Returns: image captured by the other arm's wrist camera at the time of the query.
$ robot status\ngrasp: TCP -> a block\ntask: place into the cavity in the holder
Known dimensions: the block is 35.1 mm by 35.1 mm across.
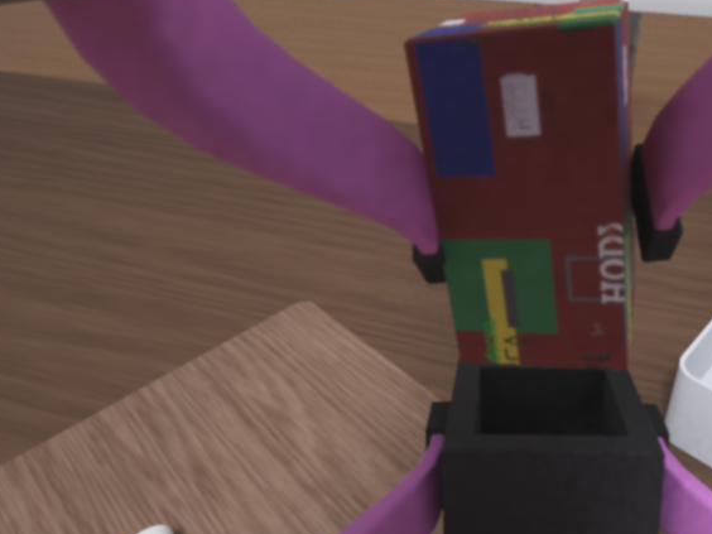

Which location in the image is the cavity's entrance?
[546, 397]
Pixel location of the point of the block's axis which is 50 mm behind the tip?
[534, 107]
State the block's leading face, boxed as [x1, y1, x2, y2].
[464, 282, 633, 370]
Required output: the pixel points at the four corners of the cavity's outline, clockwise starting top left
[480, 367], [604, 368], [628, 436], [473, 434]
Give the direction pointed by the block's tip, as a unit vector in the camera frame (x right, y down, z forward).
[0.12, 0.89, 0.43]
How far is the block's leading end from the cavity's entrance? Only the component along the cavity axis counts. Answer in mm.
26.1 mm
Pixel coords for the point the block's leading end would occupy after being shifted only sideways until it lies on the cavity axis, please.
[548, 302]
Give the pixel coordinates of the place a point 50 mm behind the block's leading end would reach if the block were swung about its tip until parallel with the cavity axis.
[561, 99]
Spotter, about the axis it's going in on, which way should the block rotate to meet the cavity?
Counterclockwise
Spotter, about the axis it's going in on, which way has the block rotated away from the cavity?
Clockwise
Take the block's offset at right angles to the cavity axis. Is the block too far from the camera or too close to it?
Too close to the camera, by 12.5 mm.
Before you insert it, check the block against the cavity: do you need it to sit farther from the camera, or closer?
Farther
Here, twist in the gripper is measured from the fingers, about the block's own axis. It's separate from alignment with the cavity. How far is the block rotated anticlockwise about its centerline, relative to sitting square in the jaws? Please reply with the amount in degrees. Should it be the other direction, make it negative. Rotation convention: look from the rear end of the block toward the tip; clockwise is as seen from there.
-14
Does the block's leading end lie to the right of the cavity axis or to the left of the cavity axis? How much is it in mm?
right, 1.6 mm
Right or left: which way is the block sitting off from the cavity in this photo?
right
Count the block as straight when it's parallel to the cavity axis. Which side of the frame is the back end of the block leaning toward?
Left
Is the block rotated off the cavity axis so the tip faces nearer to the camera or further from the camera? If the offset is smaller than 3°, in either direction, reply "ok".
further
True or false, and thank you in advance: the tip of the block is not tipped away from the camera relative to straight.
False
